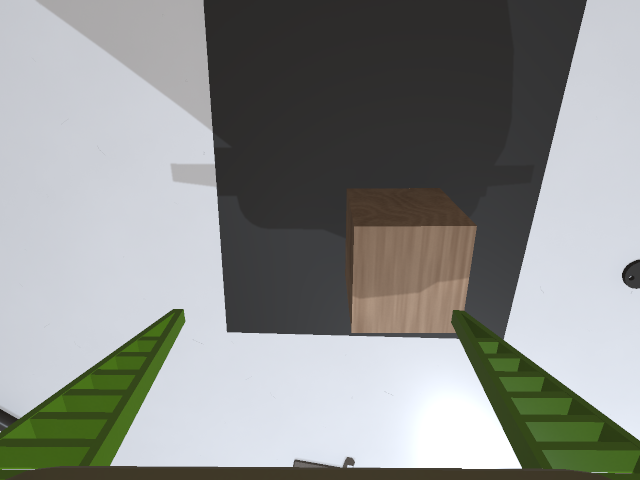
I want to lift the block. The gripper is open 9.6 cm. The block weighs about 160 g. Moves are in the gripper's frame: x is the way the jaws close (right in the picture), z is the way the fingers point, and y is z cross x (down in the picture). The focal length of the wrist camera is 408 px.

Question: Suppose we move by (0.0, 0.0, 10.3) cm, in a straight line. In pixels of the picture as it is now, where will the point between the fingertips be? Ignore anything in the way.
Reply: (319, 218)

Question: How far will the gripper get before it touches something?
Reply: About 6.7 cm

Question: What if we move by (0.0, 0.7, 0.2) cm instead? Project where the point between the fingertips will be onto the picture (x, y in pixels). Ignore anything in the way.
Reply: (318, 328)

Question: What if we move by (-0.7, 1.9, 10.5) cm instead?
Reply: (308, 246)

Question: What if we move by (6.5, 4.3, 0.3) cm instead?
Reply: (479, 401)
